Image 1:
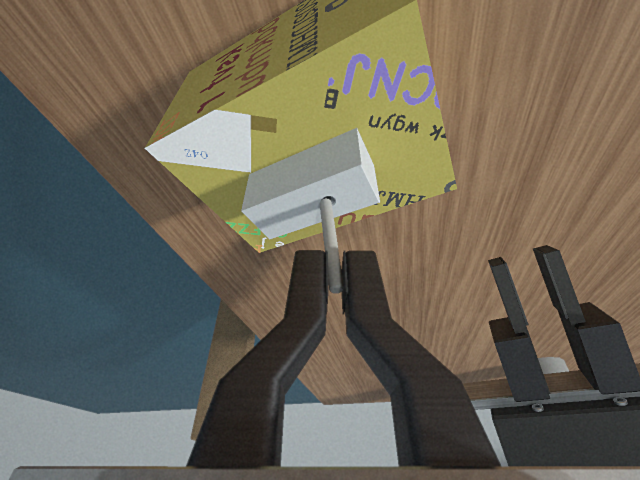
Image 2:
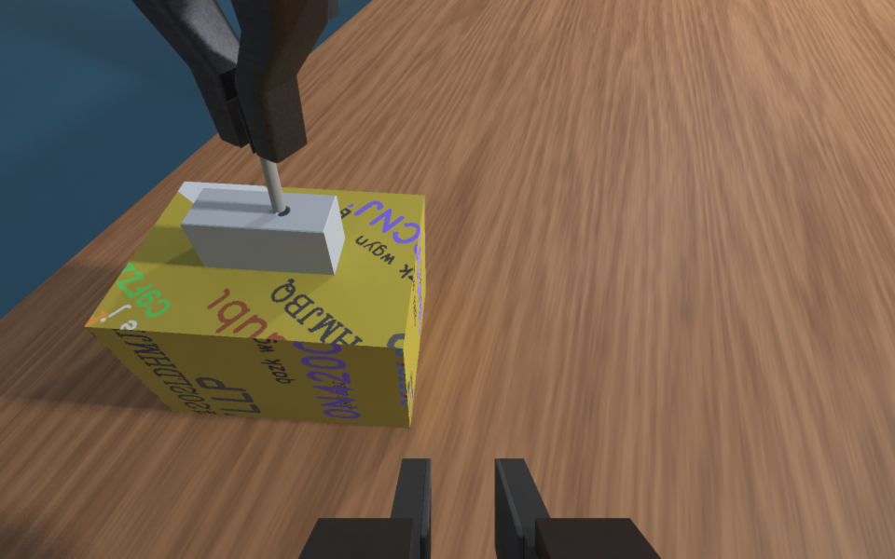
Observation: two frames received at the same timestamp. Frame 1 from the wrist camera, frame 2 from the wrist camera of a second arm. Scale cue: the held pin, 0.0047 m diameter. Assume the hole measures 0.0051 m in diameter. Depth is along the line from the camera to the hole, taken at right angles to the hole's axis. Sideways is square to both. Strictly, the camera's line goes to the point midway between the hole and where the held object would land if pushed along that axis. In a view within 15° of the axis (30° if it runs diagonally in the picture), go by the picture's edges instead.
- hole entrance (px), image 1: [328, 201]
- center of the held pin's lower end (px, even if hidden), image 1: [325, 202]
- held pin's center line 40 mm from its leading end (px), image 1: [336, 289]
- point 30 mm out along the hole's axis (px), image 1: [330, 264]
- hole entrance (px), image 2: [282, 210]
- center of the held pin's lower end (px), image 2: [279, 209]
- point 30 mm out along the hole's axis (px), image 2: [258, 140]
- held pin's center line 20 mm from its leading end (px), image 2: [268, 165]
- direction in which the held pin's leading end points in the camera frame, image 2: [-0.10, 0.63, 0.77]
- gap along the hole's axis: 0.0003 m
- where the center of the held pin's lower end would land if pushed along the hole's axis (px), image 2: [279, 209]
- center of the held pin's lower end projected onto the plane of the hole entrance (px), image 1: [325, 201]
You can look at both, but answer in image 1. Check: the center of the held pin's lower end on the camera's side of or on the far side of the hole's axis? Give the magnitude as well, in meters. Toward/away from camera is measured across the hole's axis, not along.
0.0000 m
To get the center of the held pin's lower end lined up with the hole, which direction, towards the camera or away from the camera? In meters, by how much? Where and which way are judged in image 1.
0.0000 m
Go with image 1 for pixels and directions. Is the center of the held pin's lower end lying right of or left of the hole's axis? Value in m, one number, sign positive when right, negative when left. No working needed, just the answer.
-0.0012
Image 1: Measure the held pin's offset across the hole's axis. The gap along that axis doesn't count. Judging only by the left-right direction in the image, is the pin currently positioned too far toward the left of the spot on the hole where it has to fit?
Yes
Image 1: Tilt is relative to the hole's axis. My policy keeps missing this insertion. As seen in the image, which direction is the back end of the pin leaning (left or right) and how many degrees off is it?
Right, 5 degrees
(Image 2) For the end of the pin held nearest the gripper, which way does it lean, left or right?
right
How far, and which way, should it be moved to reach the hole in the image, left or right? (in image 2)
0.8 mm right
